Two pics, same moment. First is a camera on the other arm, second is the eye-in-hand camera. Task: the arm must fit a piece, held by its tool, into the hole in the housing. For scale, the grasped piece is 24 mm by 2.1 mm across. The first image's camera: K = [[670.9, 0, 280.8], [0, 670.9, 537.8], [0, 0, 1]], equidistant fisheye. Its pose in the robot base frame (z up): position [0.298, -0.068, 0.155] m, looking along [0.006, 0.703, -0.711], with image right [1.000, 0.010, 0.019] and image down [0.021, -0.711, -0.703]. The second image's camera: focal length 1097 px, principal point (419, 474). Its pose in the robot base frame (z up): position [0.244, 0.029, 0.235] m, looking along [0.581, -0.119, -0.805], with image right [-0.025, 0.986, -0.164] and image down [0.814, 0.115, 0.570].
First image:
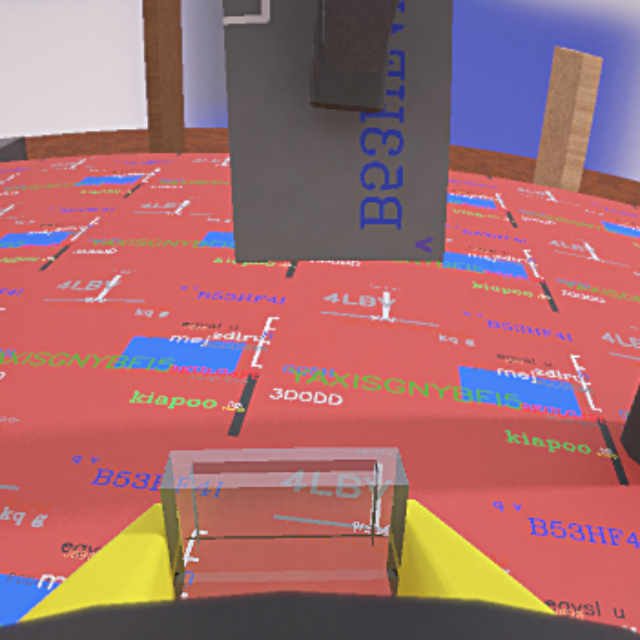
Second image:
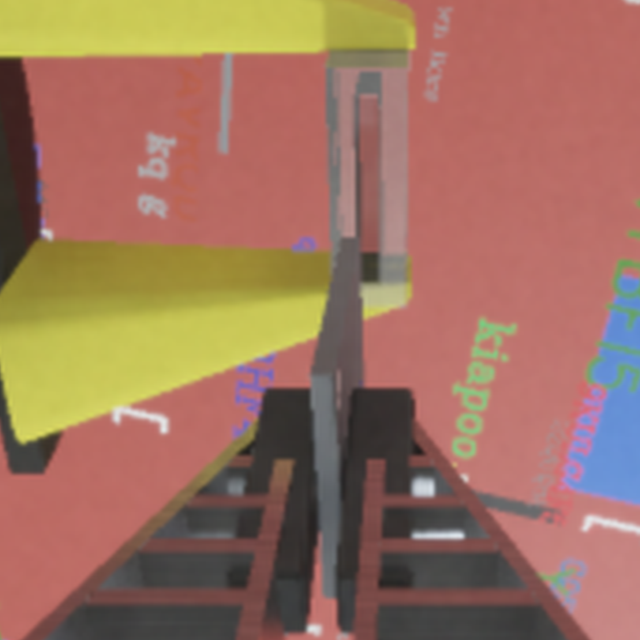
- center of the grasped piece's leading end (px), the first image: (340, 258)
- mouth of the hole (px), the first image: (284, 466)
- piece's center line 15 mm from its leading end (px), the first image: (340, 131)
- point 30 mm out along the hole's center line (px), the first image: (280, 241)
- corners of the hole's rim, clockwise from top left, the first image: (192, 462), (376, 459), (379, 471), (189, 474)
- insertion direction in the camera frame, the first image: [0.02, 0.81, 0.59]
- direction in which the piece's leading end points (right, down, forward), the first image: [0.03, 0.80, 0.61]
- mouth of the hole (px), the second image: (367, 194)
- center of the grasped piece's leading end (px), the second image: (354, 337)
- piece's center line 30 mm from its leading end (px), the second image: (330, 482)
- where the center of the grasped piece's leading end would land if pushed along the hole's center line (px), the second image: (365, 244)
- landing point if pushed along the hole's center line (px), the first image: (335, 467)
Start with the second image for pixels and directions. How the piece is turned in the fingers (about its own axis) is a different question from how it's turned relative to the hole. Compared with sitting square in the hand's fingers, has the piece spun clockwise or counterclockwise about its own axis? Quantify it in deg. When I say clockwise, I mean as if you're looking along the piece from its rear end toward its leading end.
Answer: 0°
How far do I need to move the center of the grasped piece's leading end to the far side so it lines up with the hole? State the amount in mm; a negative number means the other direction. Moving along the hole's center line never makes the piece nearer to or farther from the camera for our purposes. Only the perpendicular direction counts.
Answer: -6.8
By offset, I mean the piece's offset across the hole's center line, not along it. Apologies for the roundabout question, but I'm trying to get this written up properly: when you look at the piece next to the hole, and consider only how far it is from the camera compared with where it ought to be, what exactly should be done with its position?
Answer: Move it closer to the camera
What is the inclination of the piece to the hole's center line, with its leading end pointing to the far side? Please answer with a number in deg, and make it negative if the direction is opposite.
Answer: 0
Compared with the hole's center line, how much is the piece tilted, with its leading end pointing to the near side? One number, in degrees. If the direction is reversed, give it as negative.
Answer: 0
